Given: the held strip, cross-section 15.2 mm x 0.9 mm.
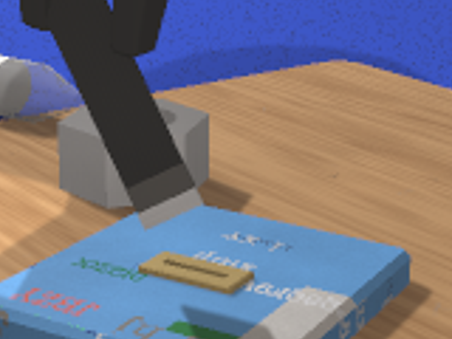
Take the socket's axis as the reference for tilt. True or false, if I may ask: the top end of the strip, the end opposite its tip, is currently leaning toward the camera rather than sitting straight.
False
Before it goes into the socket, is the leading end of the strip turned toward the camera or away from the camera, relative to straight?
toward
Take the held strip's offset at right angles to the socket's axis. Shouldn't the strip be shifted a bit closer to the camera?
No
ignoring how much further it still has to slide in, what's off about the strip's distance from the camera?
it's too close
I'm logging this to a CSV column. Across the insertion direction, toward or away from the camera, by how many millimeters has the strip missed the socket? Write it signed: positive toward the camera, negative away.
6.1
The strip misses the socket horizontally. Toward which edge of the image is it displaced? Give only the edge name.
left
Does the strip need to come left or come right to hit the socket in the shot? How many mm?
Right, 4.7 mm
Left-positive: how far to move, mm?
-4.7 mm
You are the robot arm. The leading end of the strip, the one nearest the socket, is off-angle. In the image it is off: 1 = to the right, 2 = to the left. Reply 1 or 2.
1
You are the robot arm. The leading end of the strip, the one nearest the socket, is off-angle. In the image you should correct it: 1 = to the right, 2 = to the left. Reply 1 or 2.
2
